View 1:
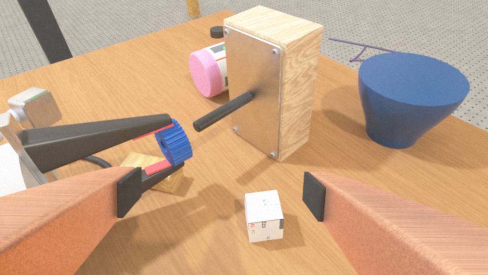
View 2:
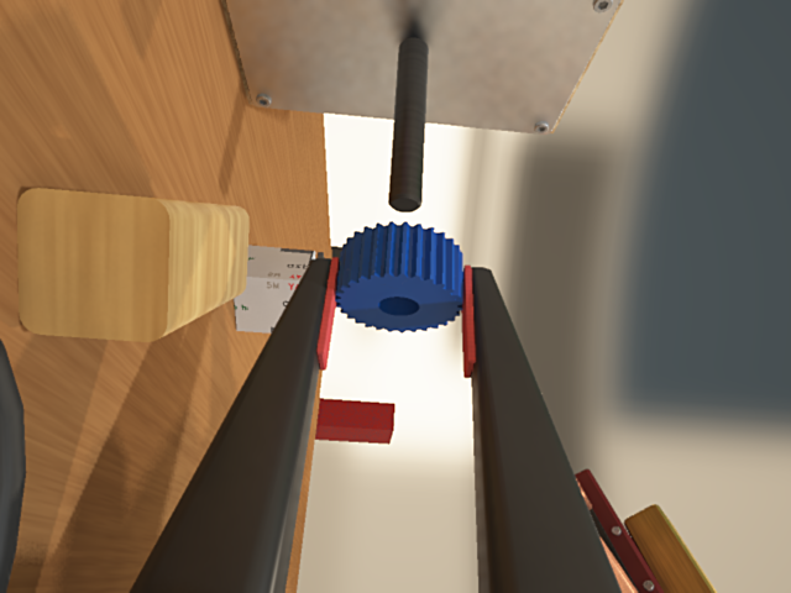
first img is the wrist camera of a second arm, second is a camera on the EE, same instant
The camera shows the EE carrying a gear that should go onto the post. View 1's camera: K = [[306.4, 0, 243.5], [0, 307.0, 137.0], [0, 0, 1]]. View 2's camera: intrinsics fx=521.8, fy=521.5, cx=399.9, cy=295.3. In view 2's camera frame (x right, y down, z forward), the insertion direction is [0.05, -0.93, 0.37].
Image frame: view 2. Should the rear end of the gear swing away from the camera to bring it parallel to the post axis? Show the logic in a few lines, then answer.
Leading end at (401, 257)
10 mm back along its center line: (400, 287)
If it were straight, that would be at (399, 289)
The difference has a component of 1.6 px towards the camera
At about 1.37 px/mm, that's 1.6 / 1.37 = 1.2 mm
Its rear end leans asin(1.2 / 10) = 7° that way, so its leading end points away from the camera
=> yes
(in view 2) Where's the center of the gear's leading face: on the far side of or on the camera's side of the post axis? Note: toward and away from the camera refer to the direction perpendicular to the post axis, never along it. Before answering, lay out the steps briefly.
View 2: leading end at (401, 257), post at (404, 205)
View 1: leading end at (181, 138), post at (195, 127)
Let g be the gap along the axis, d the offset away from view 2's camera, and s the offset to the right in view 2
s ≈ -0.1 mm
In view 2 it looks 14.8 mm out along the axis: 0.85 g + 0.53 d = 14.8
In view 1 it looks 14.1 mm out along the axis: 0.92 g - 0.29 d - 0.25 s = 14.1
Solving: g = 16.0 mm, d = 2.3 mm
=> far side
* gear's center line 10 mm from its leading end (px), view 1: (170, 143)
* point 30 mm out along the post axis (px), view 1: (165, 145)
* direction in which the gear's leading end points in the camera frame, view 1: [0.80, -0.44, 0.42]
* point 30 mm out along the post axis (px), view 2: (399, 299)
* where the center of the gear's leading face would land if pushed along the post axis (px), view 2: (404, 210)
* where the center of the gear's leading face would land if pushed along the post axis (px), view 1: (197, 128)
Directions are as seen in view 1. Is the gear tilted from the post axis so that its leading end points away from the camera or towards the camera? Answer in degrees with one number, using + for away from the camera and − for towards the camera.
-5
